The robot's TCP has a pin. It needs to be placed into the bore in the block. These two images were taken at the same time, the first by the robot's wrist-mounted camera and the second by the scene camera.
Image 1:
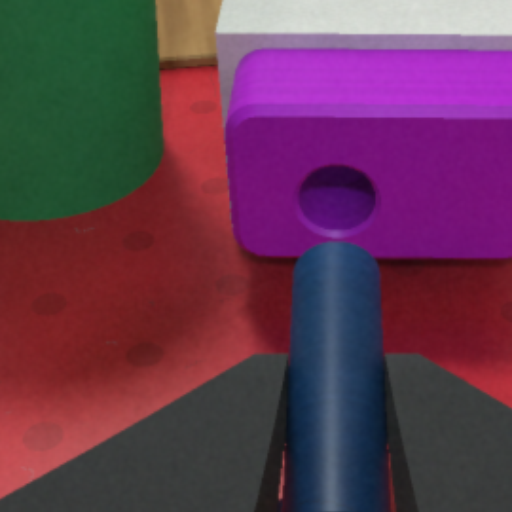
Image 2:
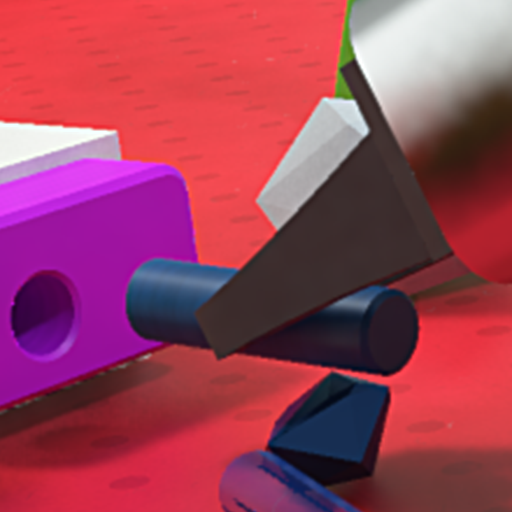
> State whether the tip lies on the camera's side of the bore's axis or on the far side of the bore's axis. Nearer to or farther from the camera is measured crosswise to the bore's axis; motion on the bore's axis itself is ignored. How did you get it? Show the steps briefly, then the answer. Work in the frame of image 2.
Image 2: tip at [151, 299], bore at [46, 315]
Image 1: tip at [336, 272], bore at [336, 201]
Let g be the gap along the axis, d the offset away from image 2's camera, and s the offset downward in image 2
s ≈ -4.5 mm
In image 2 it looks 14.5 mm out along the axis: 0.65 g + 0.76 d + 0.01 s = 14.5
In image 1 it looks 0.2 mm across the axis (right is positive): 0.94 d - 0.35 s = 0.2
Solving: g = 24.1 mm, d = -1.5 mm
Answer: camera's side
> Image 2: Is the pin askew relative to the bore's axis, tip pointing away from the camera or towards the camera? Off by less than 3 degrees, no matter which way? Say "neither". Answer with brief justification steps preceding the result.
Tip at [151, 299]
30 mm back along its center line: [301, 320]
If it were straight, that would be at [298, 318]
The difference has a component of 3.3 px away from the camera
At about 5.11 px/mm, that's 3.3 / 5.11 = 0.6 mm
Its tail end leans asin(0.6 / 30) = 1° that way, so its tip points towards the camera
Answer: neither
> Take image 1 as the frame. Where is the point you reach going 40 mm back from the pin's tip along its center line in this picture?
[336, 499]
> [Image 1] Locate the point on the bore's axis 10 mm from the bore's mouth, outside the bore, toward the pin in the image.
[335, 239]
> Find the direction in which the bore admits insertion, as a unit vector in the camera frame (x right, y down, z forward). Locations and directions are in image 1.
[0.02, -0.68, 0.73]
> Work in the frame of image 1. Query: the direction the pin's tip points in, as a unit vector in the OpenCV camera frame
[0.00, -0.69, 0.72]
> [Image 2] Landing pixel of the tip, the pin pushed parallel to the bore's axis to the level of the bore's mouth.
[43, 285]
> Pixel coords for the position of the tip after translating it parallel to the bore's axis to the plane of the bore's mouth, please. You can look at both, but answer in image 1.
[339, 176]
